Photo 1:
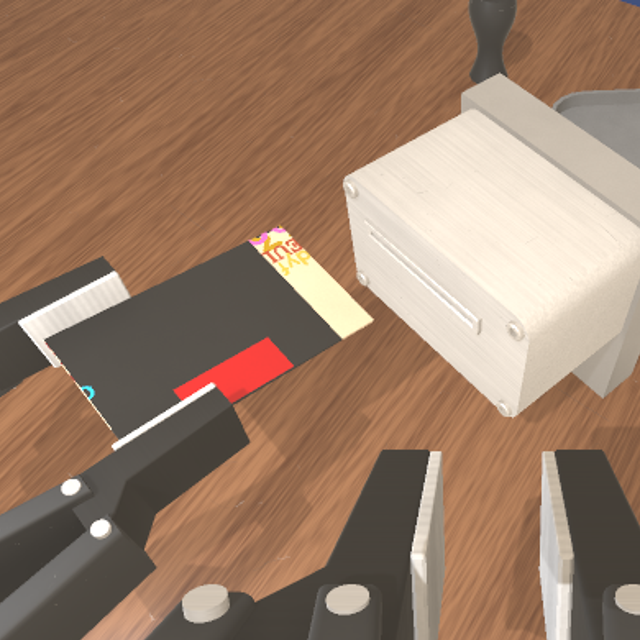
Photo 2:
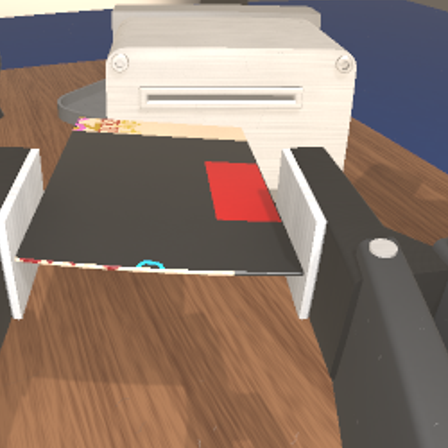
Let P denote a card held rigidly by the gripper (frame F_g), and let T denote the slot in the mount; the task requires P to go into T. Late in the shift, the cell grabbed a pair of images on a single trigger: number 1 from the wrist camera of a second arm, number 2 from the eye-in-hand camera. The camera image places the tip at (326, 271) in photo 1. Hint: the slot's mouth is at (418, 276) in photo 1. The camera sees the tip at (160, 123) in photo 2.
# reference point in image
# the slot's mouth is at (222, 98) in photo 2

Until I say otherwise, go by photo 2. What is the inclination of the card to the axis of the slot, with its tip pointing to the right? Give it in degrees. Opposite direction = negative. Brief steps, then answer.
Tip at (160, 123)
50 mm back along its center line: (160, 188)
If it were straight, that would be at (159, 200)
The difference has a component of 2.8 px to the right
At about 4.09 px/mm, that's 2.8 / 4.09 = 0.7 mm
Its tail end leans asin(0.7 / 50) = 1° that way, so its tip points to the left
So: -1

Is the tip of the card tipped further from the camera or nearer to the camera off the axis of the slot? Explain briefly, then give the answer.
If it were straight, the card would be seen about 22° from end-on
It's seen about 18° from end-on
Its tail end leans 22 - 18 = 4° nearer to the camera, so its tip points further from the camera
So: Further

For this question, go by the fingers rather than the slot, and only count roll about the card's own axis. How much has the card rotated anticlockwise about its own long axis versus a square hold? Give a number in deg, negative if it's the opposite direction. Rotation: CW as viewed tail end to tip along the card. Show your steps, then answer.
Across its tip, its midline runs from (82, 118) to (236, 128)
Square in the fingers, that would run from (82, 123) to (237, 123)
So it's rolled about 4° clockwise
So: -4

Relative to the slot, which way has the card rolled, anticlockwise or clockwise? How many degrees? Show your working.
Across its tip, its midline runs from (82, 118) to (236, 128)
Matched to the slot, that would run from (82, 123) to (237, 123)
So it's rolled about 4° clockwise
So: Clockwise, 4°
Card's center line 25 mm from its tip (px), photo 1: (264, 304)
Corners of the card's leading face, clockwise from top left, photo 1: (283, 227), (371, 316), (371, 318), (283, 229)
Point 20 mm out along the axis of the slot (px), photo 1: (373, 305)
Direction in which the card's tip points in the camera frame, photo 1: [0.72, -0.52, 0.46]
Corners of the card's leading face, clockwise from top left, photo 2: (82, 117), (237, 126), (236, 129), (82, 120)
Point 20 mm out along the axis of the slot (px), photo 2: (228, 118)
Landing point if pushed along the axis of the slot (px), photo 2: (160, 99)
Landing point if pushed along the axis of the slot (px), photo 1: (377, 241)
